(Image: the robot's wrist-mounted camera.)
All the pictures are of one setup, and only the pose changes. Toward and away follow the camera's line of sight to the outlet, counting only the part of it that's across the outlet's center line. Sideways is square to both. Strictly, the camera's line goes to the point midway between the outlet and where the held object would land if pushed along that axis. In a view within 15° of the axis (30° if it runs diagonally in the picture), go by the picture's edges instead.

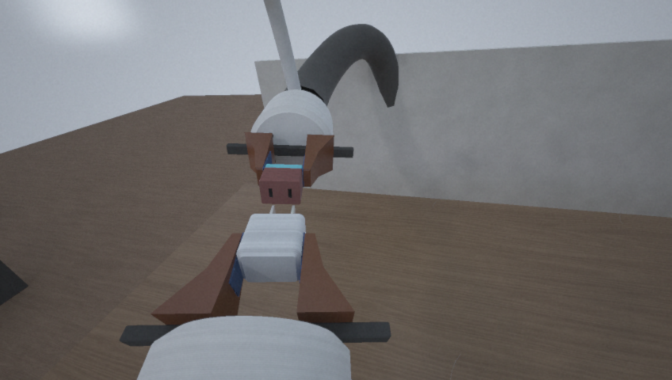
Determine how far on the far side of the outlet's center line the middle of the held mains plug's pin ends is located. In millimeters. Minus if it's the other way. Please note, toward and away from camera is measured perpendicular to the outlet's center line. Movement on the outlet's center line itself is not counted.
3.1
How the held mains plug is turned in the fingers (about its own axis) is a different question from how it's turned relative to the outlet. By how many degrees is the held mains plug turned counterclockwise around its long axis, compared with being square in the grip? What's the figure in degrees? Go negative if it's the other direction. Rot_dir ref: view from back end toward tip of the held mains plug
0.0
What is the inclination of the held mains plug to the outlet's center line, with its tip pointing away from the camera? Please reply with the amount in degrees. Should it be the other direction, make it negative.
0.0
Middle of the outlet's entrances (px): (280, 193)
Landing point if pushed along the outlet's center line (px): (286, 198)
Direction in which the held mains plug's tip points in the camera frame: [-0.03, -0.56, 0.83]
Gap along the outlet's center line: 11.6 mm

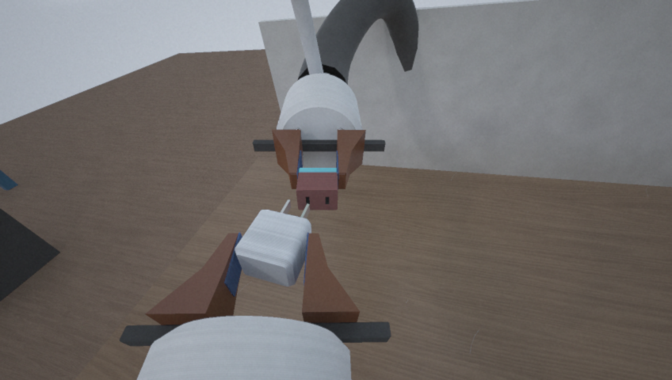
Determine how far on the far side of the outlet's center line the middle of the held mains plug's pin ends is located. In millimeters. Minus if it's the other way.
-1.2
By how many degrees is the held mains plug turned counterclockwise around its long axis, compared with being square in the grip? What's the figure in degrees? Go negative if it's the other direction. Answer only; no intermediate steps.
-0.1
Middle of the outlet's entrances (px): (317, 200)
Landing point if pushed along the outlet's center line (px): (299, 197)
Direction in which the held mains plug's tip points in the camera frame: [0.27, -0.64, 0.72]
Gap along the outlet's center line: 6.4 mm

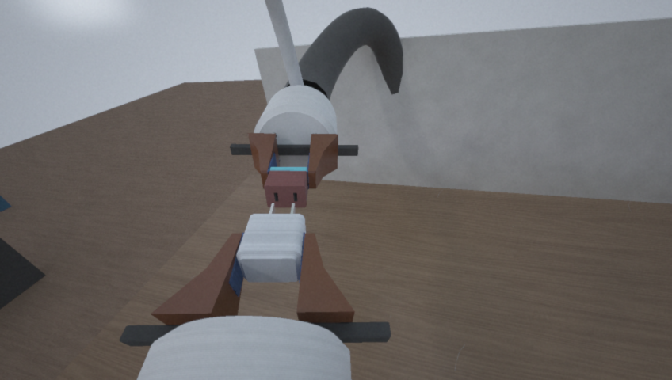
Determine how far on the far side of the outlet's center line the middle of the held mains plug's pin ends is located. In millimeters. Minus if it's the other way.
0.0
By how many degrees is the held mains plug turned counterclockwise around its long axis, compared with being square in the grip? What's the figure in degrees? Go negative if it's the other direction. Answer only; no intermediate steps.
0.0
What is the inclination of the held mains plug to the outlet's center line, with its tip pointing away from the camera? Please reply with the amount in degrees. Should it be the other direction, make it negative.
0.0
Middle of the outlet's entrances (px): (285, 197)
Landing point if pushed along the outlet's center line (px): (285, 197)
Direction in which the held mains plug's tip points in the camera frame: [-0.02, -0.60, 0.80]
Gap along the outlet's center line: 9.8 mm

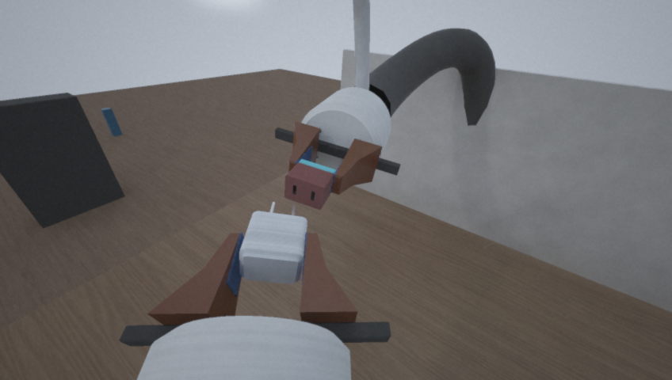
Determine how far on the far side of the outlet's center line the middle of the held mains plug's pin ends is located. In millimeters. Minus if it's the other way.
11.6
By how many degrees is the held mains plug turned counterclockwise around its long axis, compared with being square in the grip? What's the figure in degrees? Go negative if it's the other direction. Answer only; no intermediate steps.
-10.4
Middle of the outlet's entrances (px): (303, 193)
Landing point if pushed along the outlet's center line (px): (290, 198)
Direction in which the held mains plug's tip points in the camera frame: [-0.02, -0.60, 0.80]
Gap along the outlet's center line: 9.0 mm

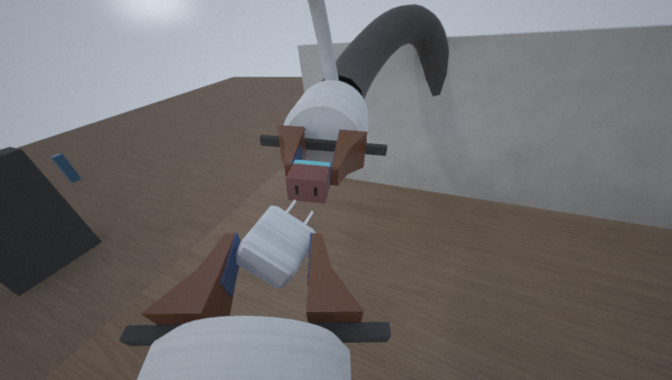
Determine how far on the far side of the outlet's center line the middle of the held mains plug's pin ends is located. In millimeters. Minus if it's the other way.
4.1
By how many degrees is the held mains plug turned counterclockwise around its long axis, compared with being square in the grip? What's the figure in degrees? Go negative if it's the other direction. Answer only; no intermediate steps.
-26.4
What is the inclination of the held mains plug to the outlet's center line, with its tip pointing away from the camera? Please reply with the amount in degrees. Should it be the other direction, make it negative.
-3.9
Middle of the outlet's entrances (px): (306, 191)
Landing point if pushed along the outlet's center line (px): (306, 196)
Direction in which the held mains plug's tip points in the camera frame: [0.32, -0.57, 0.75]
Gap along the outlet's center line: 12.3 mm
